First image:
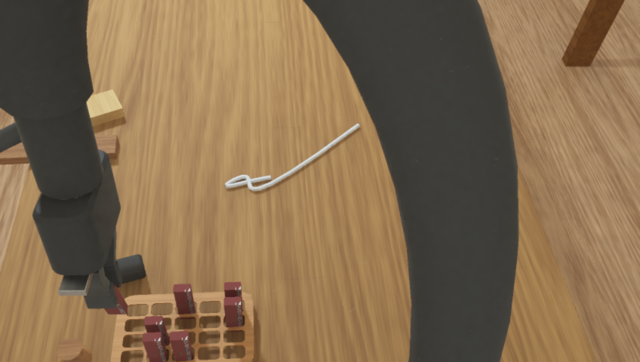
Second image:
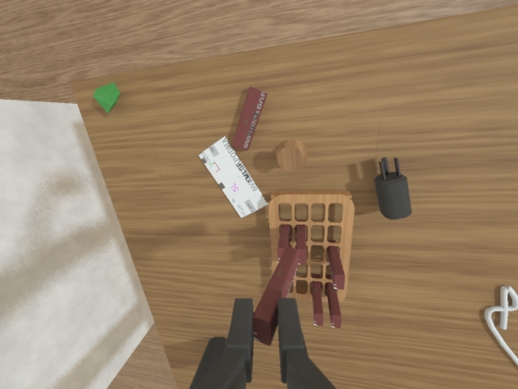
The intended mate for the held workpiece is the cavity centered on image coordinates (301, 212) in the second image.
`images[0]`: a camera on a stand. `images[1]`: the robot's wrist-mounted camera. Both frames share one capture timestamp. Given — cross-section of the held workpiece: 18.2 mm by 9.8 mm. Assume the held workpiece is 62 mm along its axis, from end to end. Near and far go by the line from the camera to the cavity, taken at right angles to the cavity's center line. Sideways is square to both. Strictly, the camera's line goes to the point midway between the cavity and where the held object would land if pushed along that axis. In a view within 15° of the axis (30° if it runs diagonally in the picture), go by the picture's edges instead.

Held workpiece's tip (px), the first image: [117, 309]
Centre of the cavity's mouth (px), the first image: [134, 340]
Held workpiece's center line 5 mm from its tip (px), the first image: [116, 307]
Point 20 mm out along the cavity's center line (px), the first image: [130, 332]
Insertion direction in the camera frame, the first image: [-0.06, 0.64, 0.77]
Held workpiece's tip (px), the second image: [291, 257]
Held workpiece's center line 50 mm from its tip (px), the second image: [269, 312]
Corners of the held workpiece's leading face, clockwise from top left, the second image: [285, 246], [298, 248], [298, 268], [285, 265]
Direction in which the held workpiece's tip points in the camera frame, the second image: [0.39, -0.36, 0.85]
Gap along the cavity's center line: 82.8 mm
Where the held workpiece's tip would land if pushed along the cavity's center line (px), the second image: [295, 211]
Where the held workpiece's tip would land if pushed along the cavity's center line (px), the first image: [132, 346]
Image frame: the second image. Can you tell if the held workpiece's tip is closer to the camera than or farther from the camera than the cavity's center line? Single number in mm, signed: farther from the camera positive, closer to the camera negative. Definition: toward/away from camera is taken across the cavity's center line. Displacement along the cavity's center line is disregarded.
-0.6
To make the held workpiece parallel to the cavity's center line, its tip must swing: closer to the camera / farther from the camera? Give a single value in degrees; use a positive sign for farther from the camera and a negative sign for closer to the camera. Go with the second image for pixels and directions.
1.4
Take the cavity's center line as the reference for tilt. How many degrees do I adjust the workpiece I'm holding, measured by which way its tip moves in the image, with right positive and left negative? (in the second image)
-11.7°
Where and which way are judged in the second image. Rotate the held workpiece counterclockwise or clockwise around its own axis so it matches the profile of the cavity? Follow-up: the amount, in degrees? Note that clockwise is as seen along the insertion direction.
Counterclockwise, 2.2°
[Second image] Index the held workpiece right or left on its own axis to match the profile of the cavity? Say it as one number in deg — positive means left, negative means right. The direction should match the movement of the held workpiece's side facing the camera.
2.2
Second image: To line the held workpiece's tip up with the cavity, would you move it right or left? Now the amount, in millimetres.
Right, 6.5 mm
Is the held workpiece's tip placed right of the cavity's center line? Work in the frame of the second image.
No
